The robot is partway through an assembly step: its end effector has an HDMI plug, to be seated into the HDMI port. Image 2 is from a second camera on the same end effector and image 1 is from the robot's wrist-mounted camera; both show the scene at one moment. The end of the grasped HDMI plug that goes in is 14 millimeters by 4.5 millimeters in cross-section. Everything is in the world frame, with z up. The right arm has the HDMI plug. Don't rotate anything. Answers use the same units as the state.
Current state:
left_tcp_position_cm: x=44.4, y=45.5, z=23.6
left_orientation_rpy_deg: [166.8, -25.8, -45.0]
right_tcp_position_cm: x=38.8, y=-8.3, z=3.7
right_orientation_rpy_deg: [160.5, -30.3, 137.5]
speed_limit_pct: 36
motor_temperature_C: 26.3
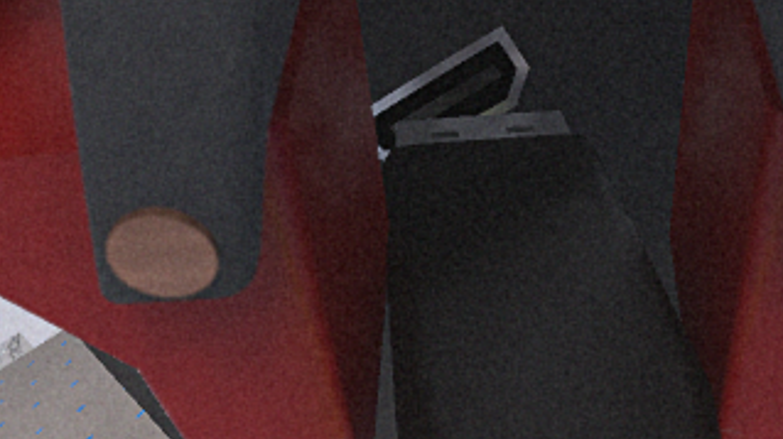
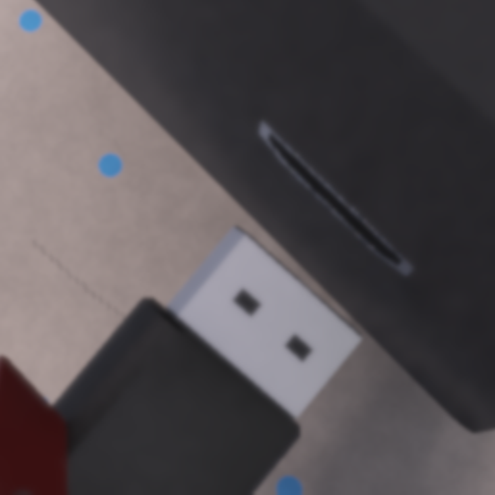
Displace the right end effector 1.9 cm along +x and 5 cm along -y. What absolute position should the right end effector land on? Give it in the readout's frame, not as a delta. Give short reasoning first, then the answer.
Now at x=38.8, y=-8.3, z=3.7
Move by x=1.9, y=-5.0, z=0.0
x: 38.8 + 1.9 = 40.7
y: -8.3 - 5.0 = -13.3
z: 3.7 + 0.0 = 3.7
=> x=40.7, y=-13.3, z=3.7
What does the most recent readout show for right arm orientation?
[160.5, -30.3, 137.5]
